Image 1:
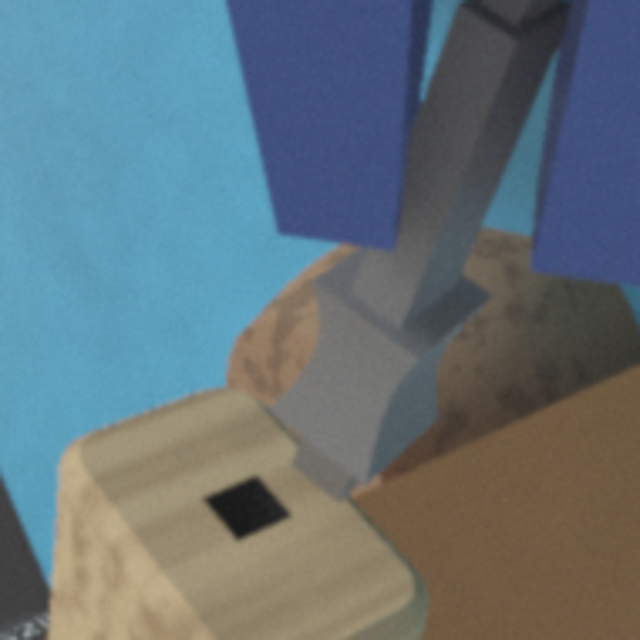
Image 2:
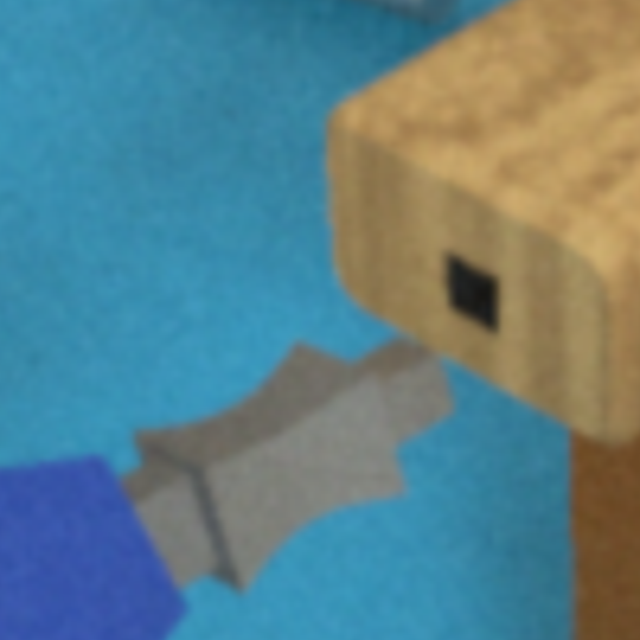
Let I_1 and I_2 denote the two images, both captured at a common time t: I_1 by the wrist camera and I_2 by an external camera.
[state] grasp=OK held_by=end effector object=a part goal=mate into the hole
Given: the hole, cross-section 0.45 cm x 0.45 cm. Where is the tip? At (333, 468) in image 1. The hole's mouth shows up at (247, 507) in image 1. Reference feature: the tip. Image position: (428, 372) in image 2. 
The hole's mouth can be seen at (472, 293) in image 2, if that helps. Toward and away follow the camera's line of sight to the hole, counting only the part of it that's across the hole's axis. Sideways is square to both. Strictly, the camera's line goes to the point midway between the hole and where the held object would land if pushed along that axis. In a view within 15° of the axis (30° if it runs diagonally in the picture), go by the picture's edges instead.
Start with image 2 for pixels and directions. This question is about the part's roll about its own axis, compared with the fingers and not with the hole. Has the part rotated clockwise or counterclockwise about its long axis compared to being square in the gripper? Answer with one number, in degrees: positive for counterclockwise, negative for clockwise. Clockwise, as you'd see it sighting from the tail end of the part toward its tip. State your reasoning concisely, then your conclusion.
Across its tip, its midline runs from (420, 342) to (436, 402)
Square in the fingers, that would run from (411, 342) to (445, 402)
So it's rolled about 29° clockwise
So: -29
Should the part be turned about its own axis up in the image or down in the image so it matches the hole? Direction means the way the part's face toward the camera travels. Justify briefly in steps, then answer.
Across its tip, its midline runs from (420, 342) to (436, 402)
Matched to the hole, that would run from (426, 345) to (430, 398)
So it's rolled about 17° up in the image
So: Down
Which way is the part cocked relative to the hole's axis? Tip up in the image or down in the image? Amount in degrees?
5 degrees down
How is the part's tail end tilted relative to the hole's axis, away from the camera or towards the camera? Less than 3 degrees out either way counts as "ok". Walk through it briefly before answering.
Tip at (428, 372)
10 mm back along its center line: (296, 448)
If it were straight, that would be at (310, 455)
The difference has a component of 10.0 px away from the camera
At about 8.51 px/mm, that's 10.0 / 8.51 = 1.2 mm
Its tail end leans asin(1.2 / 10) = 7° that way, so its tip points towards the camera
So: Away
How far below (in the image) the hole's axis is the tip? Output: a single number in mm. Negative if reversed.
+2.5
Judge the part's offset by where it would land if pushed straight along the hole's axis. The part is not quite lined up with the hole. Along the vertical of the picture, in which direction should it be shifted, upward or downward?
Upward
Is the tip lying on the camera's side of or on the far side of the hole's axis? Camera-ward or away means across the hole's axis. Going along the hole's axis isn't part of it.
Far side
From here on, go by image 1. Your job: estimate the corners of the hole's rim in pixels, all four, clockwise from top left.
(201, 498), (256, 474), (293, 516), (237, 542)
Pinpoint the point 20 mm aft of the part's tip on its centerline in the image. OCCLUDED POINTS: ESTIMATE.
(414, 264)
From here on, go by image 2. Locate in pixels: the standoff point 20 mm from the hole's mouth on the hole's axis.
(228, 460)
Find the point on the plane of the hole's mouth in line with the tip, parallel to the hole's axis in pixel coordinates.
(455, 353)
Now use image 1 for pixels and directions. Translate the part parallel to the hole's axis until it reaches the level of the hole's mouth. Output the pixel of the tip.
(328, 493)
